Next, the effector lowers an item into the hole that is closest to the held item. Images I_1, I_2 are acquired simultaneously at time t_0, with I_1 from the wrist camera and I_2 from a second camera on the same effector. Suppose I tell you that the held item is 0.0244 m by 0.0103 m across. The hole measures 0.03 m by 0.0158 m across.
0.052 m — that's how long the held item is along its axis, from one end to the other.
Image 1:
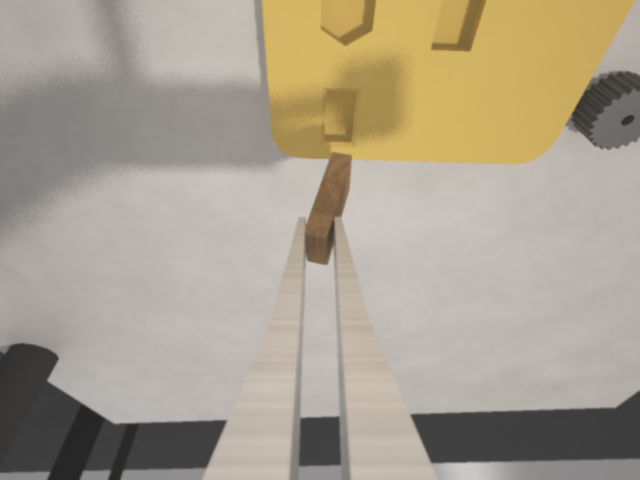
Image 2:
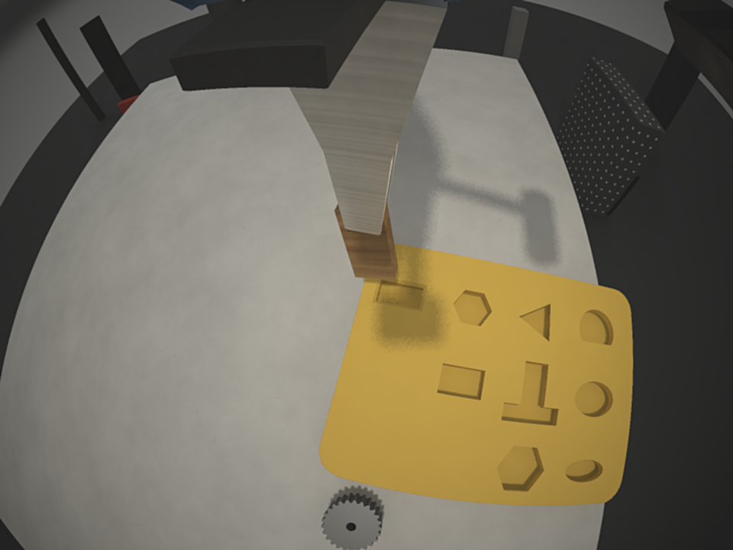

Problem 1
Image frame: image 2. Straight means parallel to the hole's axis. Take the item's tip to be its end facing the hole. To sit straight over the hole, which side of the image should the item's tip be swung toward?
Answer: Left
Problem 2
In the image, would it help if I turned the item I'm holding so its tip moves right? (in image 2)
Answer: No
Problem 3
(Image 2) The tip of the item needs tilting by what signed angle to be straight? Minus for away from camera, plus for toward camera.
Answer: -16.5°
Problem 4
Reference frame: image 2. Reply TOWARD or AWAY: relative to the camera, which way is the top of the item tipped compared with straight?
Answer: AWAY
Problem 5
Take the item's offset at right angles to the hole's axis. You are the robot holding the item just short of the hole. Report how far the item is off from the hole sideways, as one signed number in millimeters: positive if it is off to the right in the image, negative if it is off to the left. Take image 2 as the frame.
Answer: -14.6 mm
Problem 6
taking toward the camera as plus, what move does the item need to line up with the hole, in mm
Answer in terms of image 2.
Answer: +2.3 mm
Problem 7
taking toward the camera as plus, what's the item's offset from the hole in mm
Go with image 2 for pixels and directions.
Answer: -2.3 mm
